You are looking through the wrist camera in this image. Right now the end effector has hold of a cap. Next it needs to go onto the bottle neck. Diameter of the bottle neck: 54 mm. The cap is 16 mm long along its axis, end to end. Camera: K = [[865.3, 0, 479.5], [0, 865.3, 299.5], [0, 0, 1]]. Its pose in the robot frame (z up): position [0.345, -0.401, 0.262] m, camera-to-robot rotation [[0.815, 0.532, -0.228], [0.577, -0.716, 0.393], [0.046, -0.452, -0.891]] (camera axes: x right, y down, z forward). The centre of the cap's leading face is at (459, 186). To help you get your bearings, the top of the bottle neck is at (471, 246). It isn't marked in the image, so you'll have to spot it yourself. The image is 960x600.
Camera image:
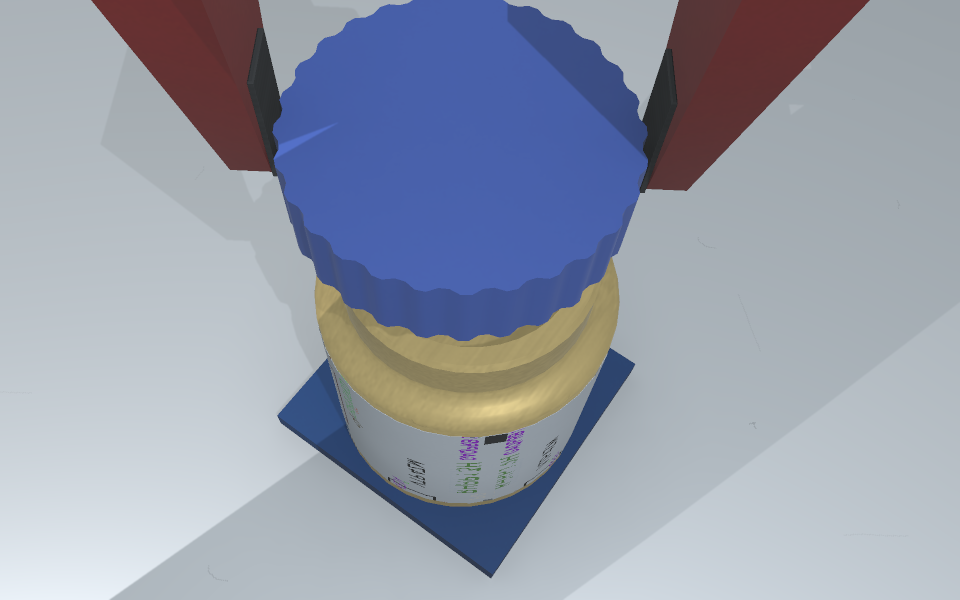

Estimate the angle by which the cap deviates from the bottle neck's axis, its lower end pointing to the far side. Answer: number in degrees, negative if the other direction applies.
-1

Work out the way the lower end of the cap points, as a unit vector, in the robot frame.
[0.01, -0.01, -1.00]

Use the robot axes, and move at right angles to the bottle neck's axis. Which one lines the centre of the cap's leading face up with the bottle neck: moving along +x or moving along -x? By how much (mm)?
+x, 2 mm

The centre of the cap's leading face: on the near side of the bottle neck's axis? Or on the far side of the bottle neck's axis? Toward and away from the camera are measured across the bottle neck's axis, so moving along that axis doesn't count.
near side

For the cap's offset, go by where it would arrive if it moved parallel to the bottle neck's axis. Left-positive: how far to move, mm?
-3 mm

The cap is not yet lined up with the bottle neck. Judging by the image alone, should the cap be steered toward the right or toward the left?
Toward the right

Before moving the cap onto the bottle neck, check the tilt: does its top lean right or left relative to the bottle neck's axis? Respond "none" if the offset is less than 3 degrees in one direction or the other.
none

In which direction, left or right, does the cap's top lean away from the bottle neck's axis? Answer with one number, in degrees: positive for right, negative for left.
0

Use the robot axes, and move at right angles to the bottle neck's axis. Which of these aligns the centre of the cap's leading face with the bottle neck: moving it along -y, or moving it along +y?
+y

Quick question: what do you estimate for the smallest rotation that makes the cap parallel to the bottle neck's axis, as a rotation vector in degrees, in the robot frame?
[1, 0, 0]

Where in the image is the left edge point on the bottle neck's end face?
(342, 238)

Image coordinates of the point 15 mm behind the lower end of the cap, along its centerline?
(462, 132)

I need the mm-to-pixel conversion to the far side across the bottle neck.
4.3

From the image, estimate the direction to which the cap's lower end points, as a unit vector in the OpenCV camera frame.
[-0.04, 0.46, 0.89]

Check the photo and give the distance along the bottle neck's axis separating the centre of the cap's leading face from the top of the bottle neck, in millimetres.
23 mm

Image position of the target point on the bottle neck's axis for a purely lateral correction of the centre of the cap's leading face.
(475, 180)

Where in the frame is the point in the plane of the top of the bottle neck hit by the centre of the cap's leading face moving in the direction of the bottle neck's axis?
(457, 251)

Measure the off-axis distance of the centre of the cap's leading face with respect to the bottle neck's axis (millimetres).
3 mm
